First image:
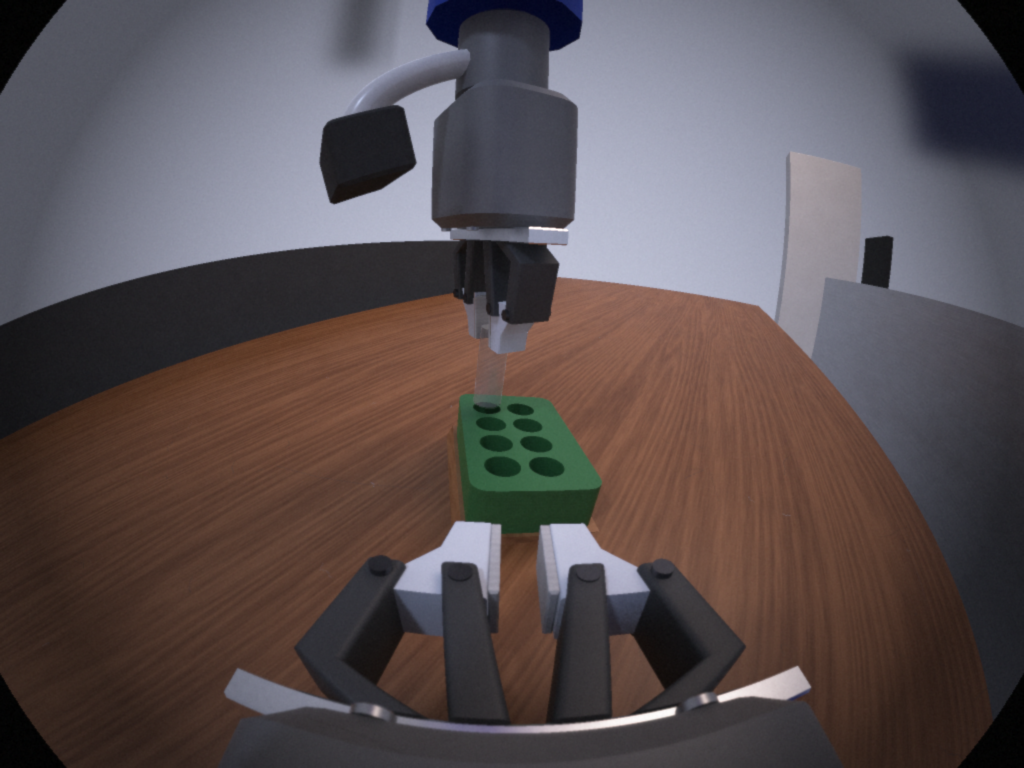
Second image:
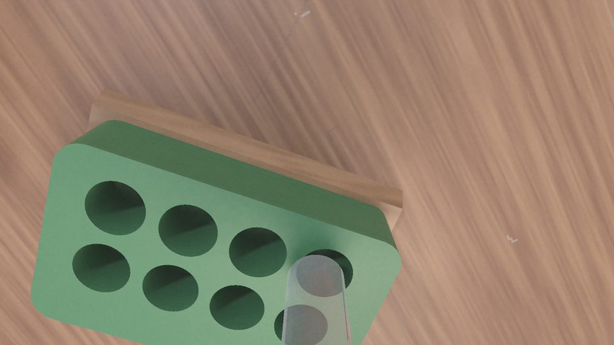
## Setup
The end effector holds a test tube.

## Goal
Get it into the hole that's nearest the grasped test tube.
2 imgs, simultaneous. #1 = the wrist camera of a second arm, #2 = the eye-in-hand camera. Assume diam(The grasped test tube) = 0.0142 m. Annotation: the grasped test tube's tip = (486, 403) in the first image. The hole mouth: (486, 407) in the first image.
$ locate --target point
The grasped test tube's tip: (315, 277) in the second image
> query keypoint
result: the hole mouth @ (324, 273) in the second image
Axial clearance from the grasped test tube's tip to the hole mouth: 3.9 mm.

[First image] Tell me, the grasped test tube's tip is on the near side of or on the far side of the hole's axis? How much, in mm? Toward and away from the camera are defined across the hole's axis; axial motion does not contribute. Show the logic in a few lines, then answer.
The first image: tip at (486, 403), hole at (486, 407)
The second image: tip at (315, 277), hole at (324, 273)
Let g be the gap along the axis, d the offset away from the first image's camera, and s the offset to the right in the first image
s ≈ -0.2 mm
In the first image it looks 2.4 mm out along the axis: 0.91 g + 0.41 d = 2.4
In the second image it looks -2.4 mm across the axis (right is positive): 0.83 d - 0.55 s = -2.4
Solving: g = 4.0 mm, d = -3.0 mm
Answer: Near side, 3.0 mm

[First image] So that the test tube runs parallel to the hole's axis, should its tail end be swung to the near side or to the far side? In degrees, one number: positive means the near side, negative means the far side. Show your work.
Tip at (486, 403)
20 mm back along its center line: (491, 366)
If it were straight, that would be at (491, 366)
The difference has a component of 0.2 px to the near side
At about 0.62 px/mm, that's 0.2 / 0.62 = 0.3 mm
Its tail end leans asin(0.3 / 20) = 1° that way, so its tip points to the far side
Answer: -1

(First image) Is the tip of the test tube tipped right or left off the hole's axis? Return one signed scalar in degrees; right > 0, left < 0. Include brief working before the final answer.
Tip at (486, 403)
20 mm back along its center line: (491, 366)
If it were straight, that would be at (491, 366)
The difference has a component of 0.2 px right
At about 2.0 px/mm, that's 0.2 / 2.0 = 0.1 mm
Its tail end leans asin(0.1 / 20) = 0° that way
Answer: 0

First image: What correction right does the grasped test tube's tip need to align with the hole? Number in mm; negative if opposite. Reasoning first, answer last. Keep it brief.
Tip at (486, 403), hole at (486, 407)
Gap along the axis ≈ 3.9 mm
Pushed straight in, it lands at (486, 410)
Its miss has a component of 0.4 px left
Scale that way ≈ 1.9 px/mm
Offset = 0.4 / 1.9 = 0.2 mm
Answer: 0.2

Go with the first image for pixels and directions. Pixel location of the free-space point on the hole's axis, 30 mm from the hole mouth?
(493, 353)

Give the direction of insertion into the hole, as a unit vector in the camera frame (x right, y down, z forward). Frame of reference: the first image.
[-0.13, 0.93, 0.34]

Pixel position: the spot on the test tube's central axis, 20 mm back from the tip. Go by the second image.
(316, 332)

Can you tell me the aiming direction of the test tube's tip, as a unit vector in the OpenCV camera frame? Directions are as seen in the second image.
[0.01, -0.36, 0.93]

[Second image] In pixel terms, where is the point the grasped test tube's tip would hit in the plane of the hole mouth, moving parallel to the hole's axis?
(315, 268)
